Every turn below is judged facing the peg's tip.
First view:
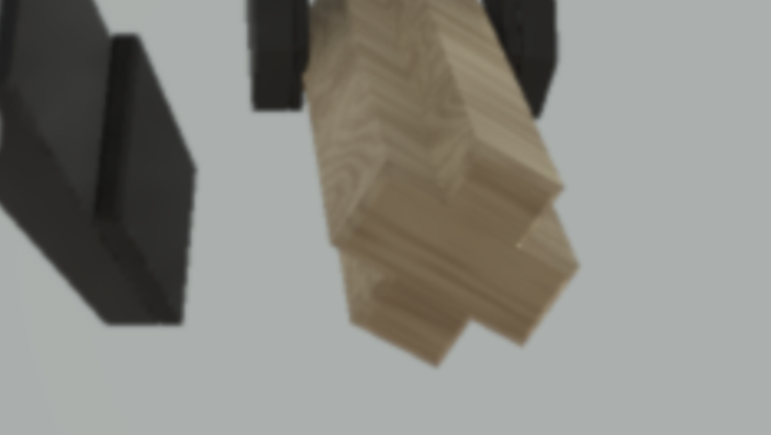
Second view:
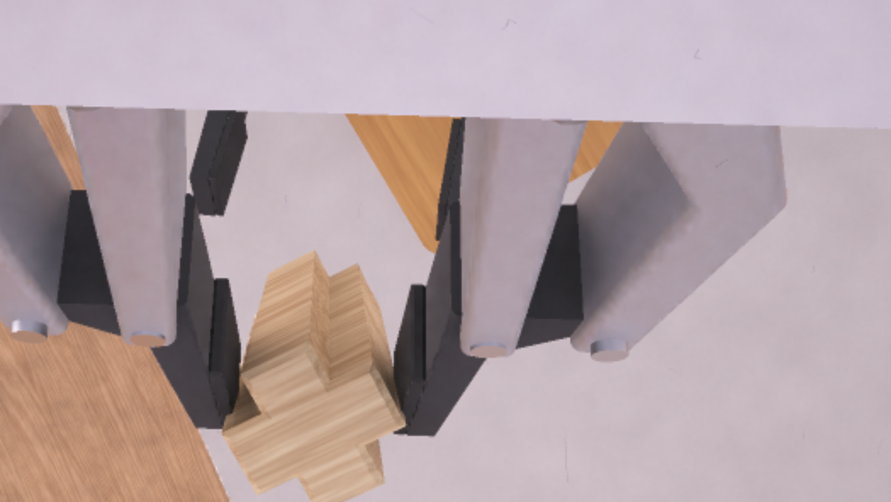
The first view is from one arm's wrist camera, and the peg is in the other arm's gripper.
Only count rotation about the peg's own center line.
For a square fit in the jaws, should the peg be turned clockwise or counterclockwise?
Counterclockwise

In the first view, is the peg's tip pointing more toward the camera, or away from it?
Toward
